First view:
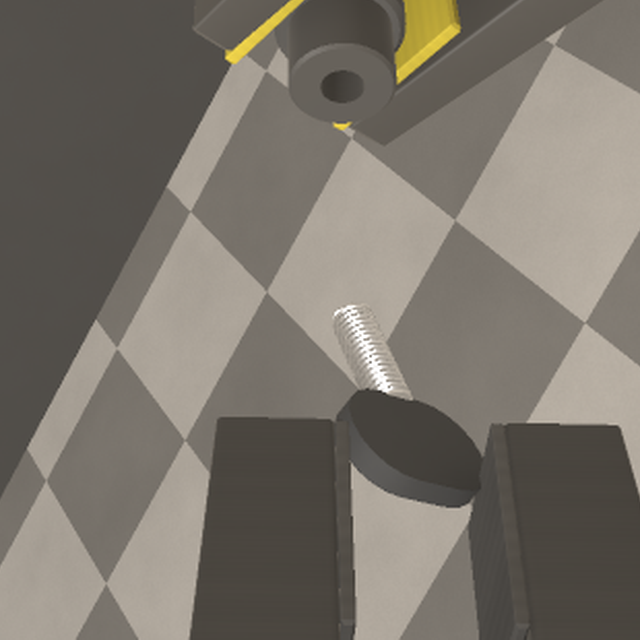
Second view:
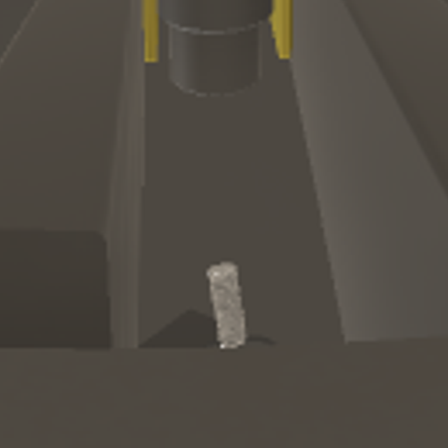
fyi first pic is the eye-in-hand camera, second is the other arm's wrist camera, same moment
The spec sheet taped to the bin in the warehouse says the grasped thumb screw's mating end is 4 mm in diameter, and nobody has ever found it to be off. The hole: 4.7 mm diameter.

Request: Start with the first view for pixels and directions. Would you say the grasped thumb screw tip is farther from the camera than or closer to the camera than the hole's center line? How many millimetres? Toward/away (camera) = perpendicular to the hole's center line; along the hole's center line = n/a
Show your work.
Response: The first view: tip at (351, 317), hole at (342, 86)
The second view: tip at (221, 268), hole at (215, 77)
Let g be the gap along the axis, d the offset away from the first view's camera, and s the offset to the right in the first view
s ≈ -0.1 mm
In the first view it looks 20.9 mm out along the axis: 0.68 g + 0.73 d = 20.9
In the second view it looks 26.5 mm out along the axis: 0.91 g - 0.32 d + 0.28 s = 26.5
Solving: g = 29.5 mm, d = 1.1 mm
=> 1.1 mm farther
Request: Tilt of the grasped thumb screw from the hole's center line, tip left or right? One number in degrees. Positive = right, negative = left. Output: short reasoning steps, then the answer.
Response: Tip at (351, 317)
20 mm back along its center line: (429, 489)
If it were straight, that would be at (359, 514)
The difference has a component of 70.5 px right
At about 12.5 px/mm, that's 70.5 / 12.5 = 5.6 mm
Its back end leans asin(5.6 / 20) = 16° that way, so its tip points left
=> -16
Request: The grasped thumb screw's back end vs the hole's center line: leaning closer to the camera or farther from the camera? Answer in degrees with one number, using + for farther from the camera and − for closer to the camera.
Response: -6
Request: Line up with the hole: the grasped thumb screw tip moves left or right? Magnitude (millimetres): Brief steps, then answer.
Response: Tip at (351, 317), hole at (342, 86)
Gap along the axis ≈ 29.6 mm
Pushed straight in, it lands at (341, 94)
Its miss has a component of 1.1 px left
Scale that way ≈ 9.48 px/mm
Offset = 1.1 / 9.48 = 0.1 mm
=> 0.1 mm right
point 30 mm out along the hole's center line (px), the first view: (352, 312)
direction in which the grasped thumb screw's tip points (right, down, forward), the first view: [-0.27, -0.56, 0.78]
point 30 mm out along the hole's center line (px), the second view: (216, 274)
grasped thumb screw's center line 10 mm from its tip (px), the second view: (232, 334)
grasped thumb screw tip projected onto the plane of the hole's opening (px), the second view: (220, 74)
